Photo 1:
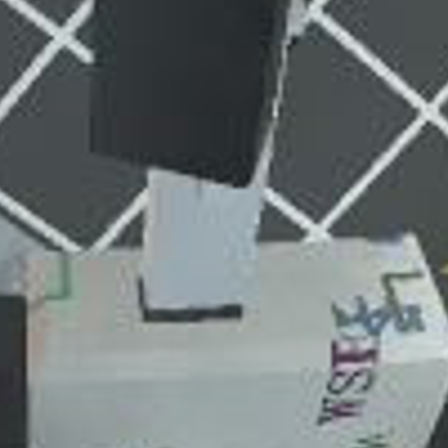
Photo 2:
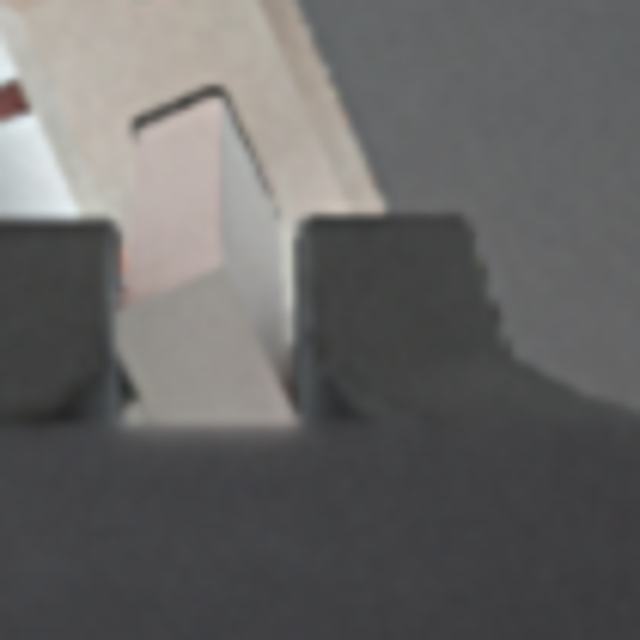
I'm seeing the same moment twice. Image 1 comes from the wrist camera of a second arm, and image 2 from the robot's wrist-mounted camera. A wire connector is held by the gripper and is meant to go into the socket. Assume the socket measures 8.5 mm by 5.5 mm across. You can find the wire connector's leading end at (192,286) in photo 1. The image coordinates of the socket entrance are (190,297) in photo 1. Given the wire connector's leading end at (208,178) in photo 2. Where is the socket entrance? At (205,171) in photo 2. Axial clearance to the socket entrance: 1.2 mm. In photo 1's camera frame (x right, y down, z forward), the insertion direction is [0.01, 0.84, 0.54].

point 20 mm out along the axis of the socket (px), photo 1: (212,101)
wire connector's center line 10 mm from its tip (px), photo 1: (203,199)
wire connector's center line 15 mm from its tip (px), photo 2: (209,276)
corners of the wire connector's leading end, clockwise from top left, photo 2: (133,130), (220,92), (283,226), (196,264)
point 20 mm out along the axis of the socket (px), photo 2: (225,298)
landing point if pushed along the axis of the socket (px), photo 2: (207,172)
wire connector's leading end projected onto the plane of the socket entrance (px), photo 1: (191,296)
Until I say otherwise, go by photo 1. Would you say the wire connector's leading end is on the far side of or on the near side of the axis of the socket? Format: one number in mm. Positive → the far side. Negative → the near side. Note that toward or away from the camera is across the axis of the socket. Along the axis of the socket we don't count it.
0.1
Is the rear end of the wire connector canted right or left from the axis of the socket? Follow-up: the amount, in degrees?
0 deg
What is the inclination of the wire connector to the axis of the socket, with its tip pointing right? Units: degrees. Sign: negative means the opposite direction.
0
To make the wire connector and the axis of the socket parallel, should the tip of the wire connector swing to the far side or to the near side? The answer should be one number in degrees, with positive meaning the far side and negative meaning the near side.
-3
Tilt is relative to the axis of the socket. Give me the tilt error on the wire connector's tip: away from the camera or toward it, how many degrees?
Away from the camera, 3°
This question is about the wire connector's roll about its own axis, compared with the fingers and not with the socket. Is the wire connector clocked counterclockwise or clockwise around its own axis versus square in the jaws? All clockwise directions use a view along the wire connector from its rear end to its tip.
counterclockwise
